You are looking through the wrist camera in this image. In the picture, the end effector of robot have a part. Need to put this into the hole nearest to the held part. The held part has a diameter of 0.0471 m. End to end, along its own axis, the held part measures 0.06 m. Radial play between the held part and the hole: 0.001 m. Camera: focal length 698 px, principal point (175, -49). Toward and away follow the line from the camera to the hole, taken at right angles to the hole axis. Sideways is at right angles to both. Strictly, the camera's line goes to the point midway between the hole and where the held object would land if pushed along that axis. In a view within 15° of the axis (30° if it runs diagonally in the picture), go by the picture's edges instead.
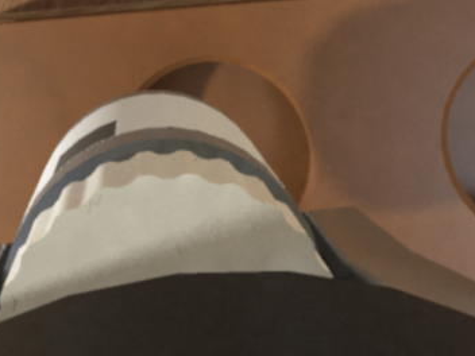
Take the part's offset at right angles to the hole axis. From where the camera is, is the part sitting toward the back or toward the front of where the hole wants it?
back
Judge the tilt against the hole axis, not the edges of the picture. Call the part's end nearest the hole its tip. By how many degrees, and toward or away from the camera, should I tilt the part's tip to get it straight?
6 degrees, toward the camera.
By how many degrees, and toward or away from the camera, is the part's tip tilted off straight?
6 degrees, away from the camera.
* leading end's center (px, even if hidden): (154, 201)
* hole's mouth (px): (213, 158)
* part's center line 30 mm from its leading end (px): (160, 259)
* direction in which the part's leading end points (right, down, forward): [-0.06, 0.04, 1.00]
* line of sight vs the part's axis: 18°
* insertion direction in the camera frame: [0.15, 0.03, 0.99]
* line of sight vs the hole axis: 16°
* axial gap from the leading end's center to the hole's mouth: 35.6 mm
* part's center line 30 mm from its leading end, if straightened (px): (121, 259)
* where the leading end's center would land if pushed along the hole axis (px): (179, 157)
